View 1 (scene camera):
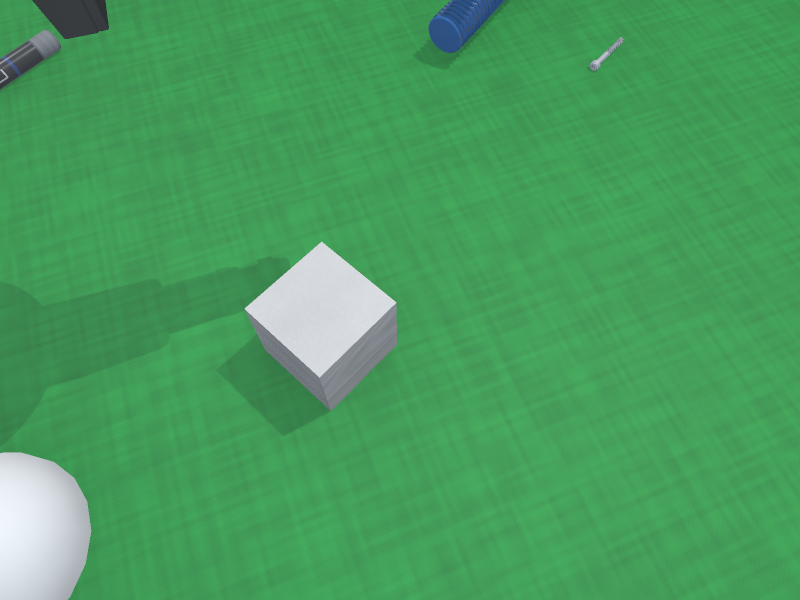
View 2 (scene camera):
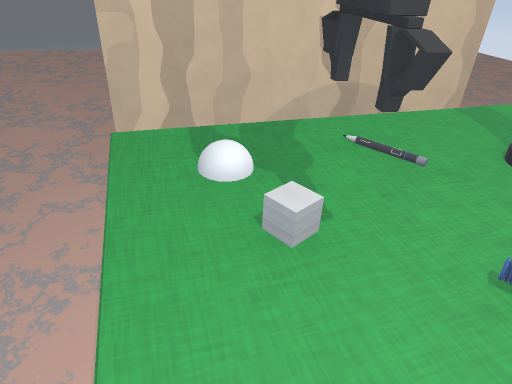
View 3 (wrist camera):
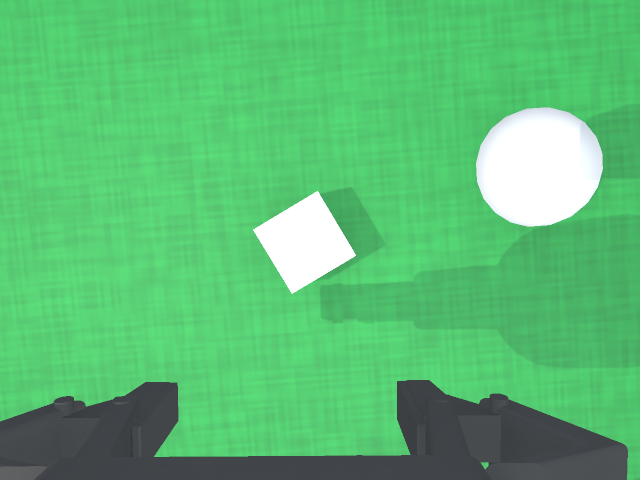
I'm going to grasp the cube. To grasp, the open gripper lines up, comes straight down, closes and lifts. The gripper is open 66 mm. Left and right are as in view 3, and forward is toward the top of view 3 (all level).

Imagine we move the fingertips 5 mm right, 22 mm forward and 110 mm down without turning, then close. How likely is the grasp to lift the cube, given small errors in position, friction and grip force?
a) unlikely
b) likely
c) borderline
a
